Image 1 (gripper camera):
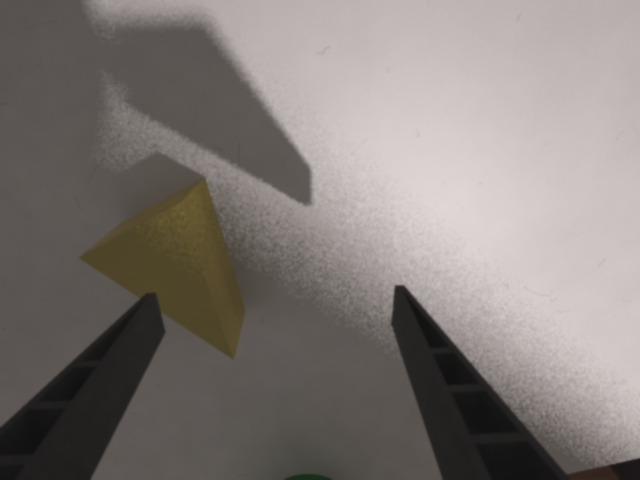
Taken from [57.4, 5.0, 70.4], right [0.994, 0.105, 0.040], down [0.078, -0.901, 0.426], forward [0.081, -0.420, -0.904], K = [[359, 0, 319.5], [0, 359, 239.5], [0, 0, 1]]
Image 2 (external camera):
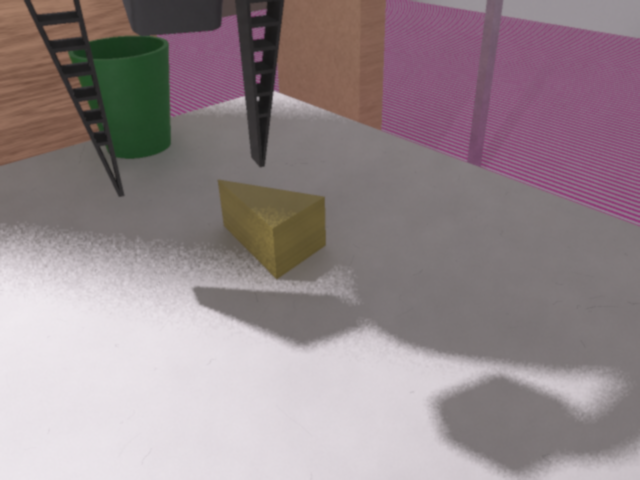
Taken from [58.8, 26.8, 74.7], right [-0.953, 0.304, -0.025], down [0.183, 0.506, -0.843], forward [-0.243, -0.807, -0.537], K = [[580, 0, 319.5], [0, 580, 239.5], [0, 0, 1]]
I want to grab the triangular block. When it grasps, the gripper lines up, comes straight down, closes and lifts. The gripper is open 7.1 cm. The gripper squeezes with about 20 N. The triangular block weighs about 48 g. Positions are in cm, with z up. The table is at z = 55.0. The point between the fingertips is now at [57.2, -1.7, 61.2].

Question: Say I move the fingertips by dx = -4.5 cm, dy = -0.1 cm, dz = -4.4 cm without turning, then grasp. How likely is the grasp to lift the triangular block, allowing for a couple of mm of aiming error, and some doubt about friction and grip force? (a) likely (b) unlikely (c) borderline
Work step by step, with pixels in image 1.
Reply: Open fingertips: [86, 241] and [262, 237]
Their height above the table: 1.9 cm
Way in: clear.
The fingers overlap it by 1.6 cm from their tips.
Width at the pads: 4.3 cm
Once gripped, the pads press on it head-on.
Weight: about 48 g
Center of mass: [181, 258], 1.3 cm horizontally from the middle of where it's gripped
The pads can hold that.
Answer: a
